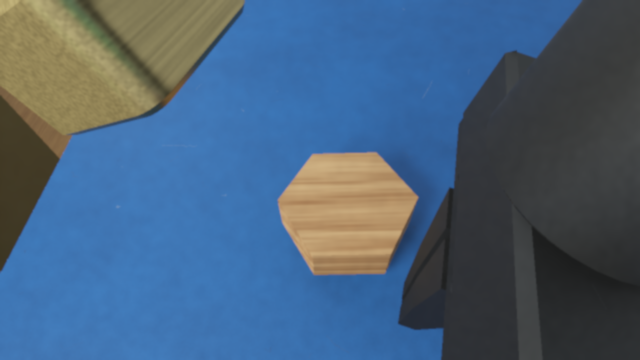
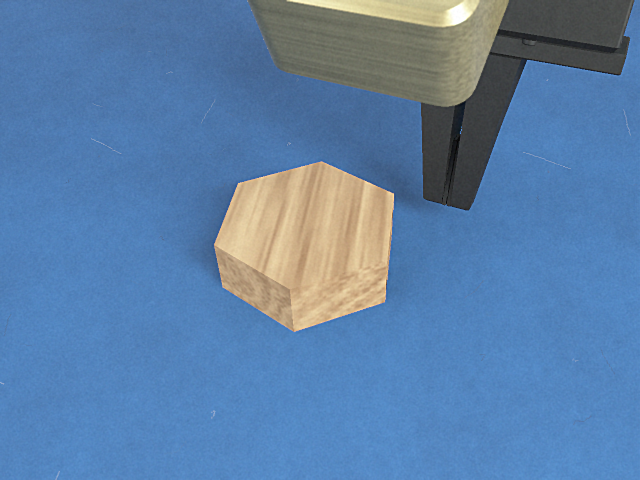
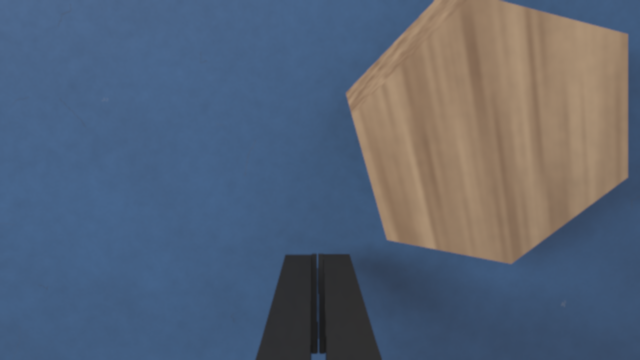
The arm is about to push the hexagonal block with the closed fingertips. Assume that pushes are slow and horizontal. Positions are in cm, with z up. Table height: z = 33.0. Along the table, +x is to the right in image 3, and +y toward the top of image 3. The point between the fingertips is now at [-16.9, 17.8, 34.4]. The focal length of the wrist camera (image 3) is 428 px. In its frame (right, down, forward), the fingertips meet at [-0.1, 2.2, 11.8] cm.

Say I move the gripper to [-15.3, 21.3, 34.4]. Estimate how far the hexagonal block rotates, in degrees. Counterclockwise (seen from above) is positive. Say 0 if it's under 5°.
-16

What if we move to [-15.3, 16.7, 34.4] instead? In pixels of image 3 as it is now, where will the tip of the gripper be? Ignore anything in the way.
[371, 292]

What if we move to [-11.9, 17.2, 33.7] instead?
[480, 263]
